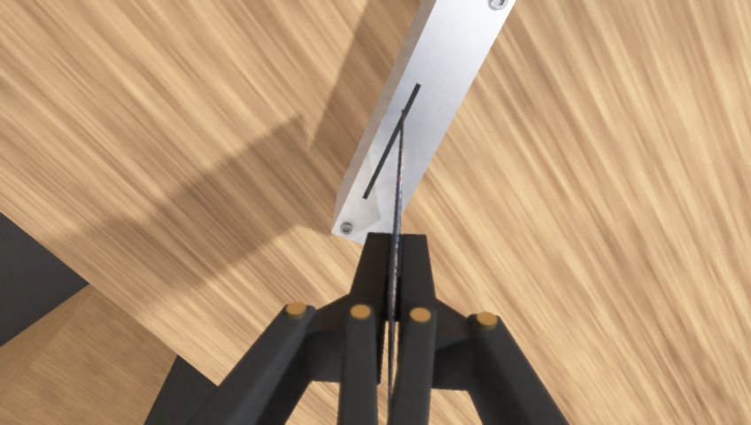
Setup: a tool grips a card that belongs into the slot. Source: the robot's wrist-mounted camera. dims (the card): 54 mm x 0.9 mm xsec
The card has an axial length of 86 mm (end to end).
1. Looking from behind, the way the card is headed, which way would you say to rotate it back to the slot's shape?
Clockwise.

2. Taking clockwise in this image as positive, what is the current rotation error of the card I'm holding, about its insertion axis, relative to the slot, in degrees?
-24°

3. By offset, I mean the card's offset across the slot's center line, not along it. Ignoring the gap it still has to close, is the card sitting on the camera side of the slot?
No

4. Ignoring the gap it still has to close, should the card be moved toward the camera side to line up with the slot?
Yes

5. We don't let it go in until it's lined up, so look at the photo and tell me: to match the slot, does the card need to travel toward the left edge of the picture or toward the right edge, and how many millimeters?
Toward the left edge, 3.5 mm

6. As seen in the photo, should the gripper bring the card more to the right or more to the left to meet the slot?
It should bring it more to the left.

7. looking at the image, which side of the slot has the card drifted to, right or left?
right

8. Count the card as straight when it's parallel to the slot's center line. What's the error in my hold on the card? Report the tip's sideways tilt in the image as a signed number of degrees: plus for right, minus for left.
6°

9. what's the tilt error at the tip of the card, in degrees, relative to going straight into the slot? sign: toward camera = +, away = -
+10°
